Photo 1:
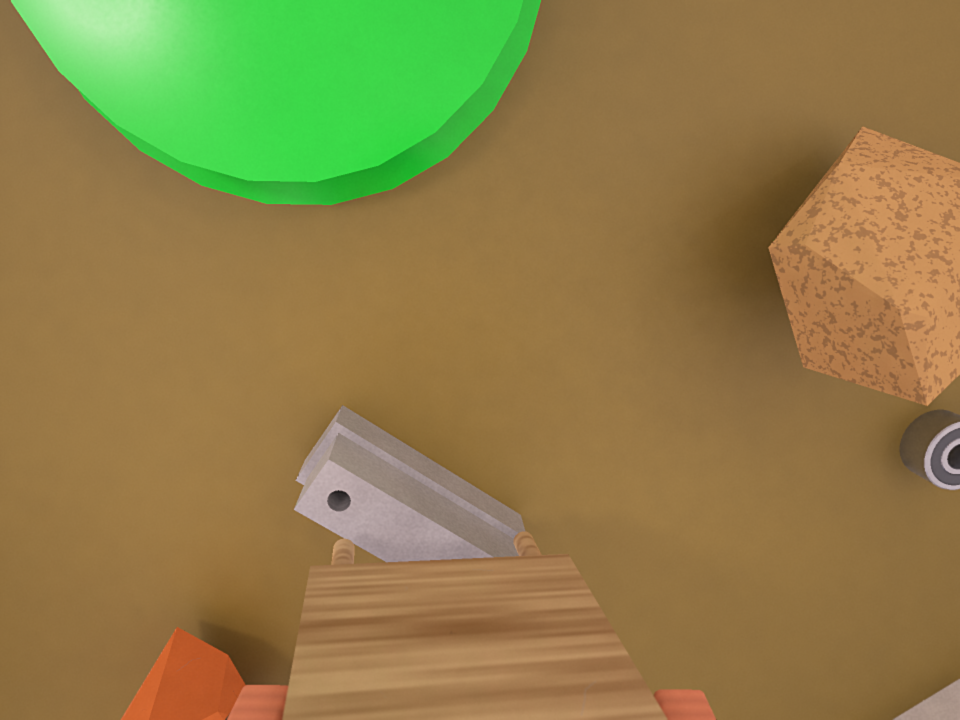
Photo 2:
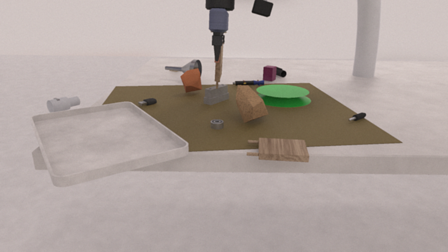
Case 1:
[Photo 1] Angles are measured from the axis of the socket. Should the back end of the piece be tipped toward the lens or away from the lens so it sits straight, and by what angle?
Away from the lens, 3°

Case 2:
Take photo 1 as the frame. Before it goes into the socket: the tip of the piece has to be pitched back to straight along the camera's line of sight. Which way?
Toward the lens

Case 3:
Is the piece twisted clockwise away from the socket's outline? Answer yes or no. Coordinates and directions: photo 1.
No

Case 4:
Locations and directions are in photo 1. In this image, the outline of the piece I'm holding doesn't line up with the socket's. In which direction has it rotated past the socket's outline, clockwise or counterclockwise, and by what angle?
Counterclockwise, 33°.

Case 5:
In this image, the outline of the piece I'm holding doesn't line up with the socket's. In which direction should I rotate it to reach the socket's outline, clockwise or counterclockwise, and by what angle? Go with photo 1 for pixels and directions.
Clockwise, 33°.

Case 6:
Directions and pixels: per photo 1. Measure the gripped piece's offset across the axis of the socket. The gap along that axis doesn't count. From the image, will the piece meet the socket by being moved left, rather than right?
Yes

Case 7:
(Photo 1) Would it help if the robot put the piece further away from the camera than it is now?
Yes

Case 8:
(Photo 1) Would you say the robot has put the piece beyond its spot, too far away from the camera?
No

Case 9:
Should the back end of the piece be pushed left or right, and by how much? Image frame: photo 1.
Left, 5°
